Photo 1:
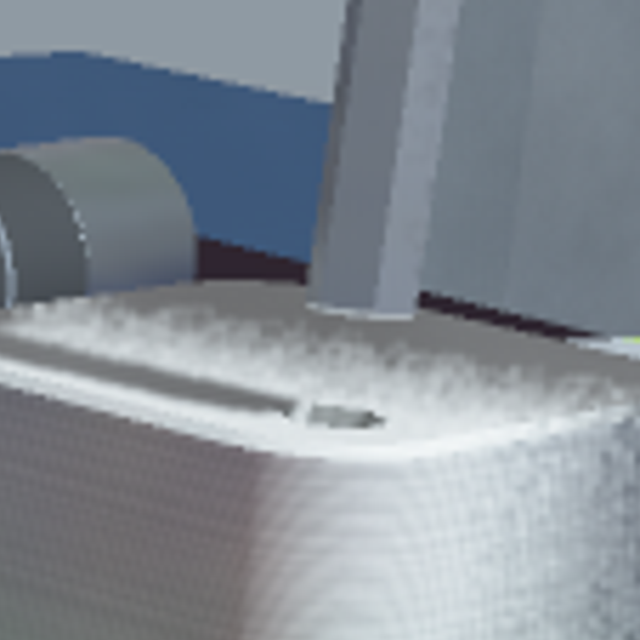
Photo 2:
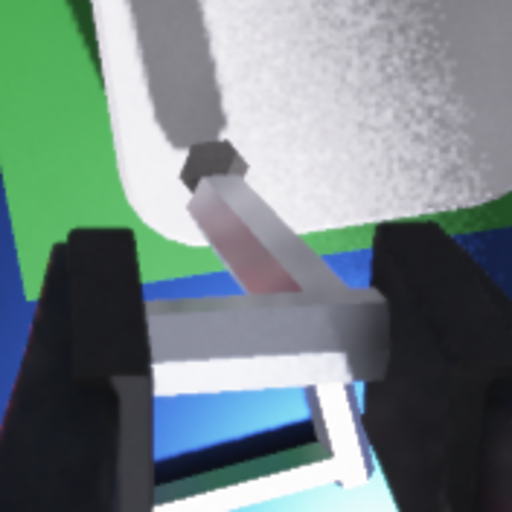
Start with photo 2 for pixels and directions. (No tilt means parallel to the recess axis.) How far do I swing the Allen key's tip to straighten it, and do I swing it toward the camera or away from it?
2.2°, toward the camera

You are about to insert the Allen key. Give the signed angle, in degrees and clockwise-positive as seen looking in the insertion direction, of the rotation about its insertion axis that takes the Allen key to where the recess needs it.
-8.2°

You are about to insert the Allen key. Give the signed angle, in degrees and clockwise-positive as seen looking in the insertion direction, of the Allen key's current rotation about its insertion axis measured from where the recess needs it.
+8.2°

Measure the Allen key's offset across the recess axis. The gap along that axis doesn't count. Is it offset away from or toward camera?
Away

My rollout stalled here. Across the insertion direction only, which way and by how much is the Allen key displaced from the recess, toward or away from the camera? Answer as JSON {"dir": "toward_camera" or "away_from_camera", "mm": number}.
{"dir": "away_from_camera", "mm": 1.5}

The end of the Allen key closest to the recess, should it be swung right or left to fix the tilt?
It should be swung right.

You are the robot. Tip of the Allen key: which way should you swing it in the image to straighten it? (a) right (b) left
a
